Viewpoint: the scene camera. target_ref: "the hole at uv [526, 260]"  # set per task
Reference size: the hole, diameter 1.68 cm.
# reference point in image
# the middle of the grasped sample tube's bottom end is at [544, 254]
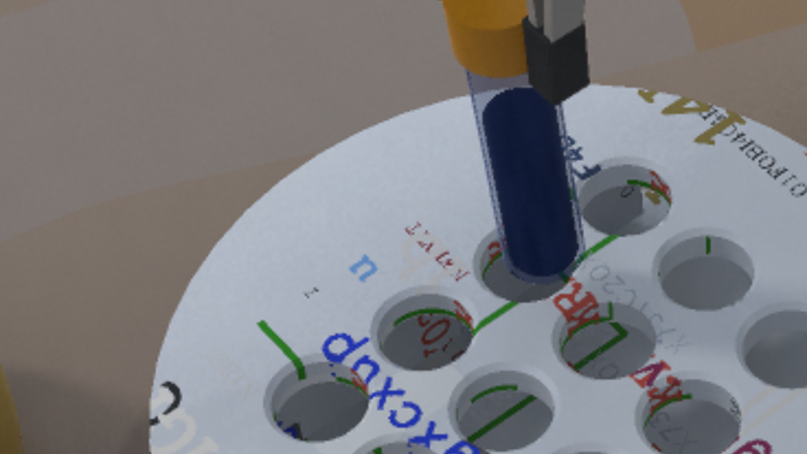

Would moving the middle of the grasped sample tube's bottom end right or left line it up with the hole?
left

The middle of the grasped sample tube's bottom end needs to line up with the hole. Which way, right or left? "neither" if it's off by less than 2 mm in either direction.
left

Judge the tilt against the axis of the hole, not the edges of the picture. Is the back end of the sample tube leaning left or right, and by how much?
Left, 2°

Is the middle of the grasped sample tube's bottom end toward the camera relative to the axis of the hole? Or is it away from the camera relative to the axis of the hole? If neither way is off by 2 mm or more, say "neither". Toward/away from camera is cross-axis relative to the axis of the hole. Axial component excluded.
toward

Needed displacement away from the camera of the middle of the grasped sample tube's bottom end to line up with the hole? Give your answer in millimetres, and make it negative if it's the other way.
8
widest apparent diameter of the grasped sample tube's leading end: 74 px
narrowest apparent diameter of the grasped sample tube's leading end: 57 px
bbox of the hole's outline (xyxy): [478, 224, 574, 298]
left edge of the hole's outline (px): [479, 266]
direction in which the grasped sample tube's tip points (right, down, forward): [0.09, 0.65, 0.75]
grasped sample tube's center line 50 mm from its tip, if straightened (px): [521, 53]
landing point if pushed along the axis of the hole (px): [549, 293]
